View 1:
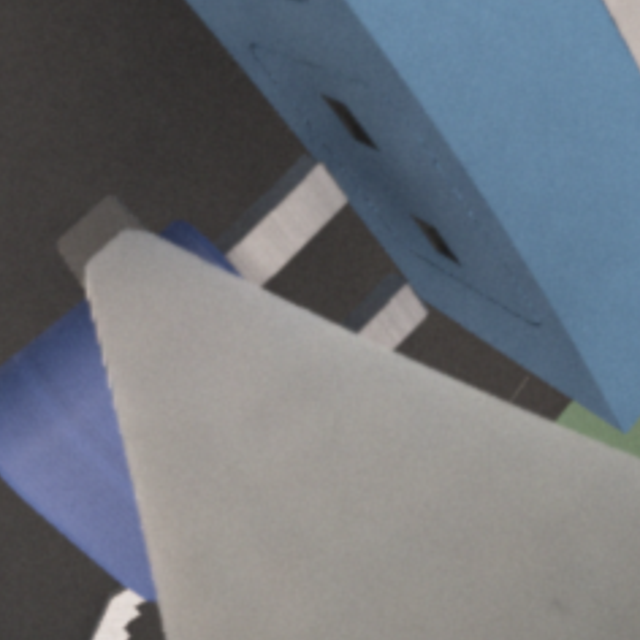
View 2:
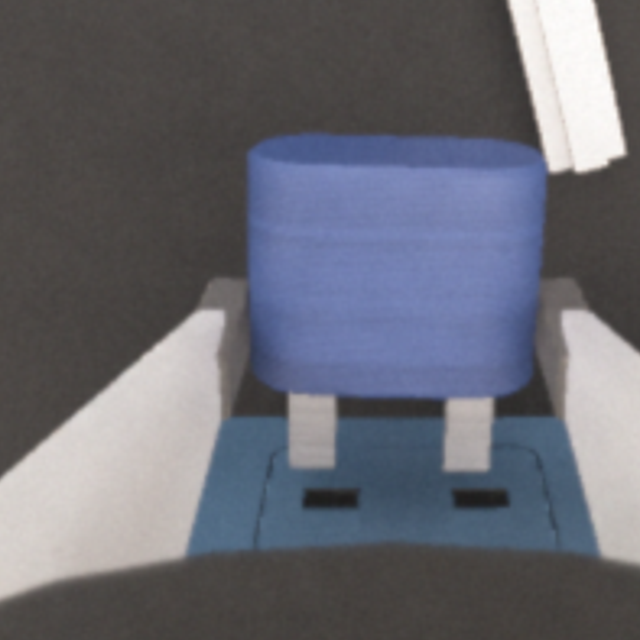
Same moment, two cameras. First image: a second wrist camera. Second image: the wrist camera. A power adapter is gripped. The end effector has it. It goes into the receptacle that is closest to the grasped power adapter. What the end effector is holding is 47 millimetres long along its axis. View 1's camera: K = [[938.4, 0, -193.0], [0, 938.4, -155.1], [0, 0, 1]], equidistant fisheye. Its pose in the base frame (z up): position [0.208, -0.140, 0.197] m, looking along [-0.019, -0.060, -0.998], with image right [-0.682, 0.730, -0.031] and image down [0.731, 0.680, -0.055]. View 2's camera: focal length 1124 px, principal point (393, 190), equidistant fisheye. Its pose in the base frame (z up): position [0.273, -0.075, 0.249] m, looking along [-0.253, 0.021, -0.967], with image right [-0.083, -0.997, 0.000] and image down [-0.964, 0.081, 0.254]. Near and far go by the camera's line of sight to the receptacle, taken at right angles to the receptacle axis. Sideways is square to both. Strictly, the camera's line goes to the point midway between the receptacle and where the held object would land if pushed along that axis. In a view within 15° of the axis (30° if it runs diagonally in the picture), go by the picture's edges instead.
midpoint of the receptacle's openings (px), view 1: (395, 184)
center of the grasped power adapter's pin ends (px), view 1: (372, 235)
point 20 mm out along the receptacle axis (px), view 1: (273, 309)
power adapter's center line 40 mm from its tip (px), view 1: (109, 470)
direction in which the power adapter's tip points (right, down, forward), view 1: [0.76, -0.65, 0.04]
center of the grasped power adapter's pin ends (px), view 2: (388, 465)
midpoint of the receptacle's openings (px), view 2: (406, 498)
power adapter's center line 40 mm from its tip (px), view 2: (396, 201)
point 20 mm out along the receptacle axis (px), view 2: (406, 376)
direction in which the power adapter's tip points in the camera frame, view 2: [-0.03, 0.96, 0.28]
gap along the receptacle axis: 5.9 mm
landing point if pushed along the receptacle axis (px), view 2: (389, 500)
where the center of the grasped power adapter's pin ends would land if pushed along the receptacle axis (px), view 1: (406, 198)
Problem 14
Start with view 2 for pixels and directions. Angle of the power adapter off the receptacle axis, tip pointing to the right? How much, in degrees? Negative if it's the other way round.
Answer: -1
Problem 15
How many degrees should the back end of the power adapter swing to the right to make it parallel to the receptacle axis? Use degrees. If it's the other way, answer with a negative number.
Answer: -1
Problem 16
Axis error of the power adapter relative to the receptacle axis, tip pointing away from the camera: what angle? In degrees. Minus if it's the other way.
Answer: 1
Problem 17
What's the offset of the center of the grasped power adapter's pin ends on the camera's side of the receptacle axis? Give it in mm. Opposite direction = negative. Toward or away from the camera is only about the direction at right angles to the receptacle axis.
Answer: 0.4
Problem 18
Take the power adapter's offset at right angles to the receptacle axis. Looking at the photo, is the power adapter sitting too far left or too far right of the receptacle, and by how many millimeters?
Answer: Too far left, 2.5 mm
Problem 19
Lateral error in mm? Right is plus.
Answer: -2.5 mm
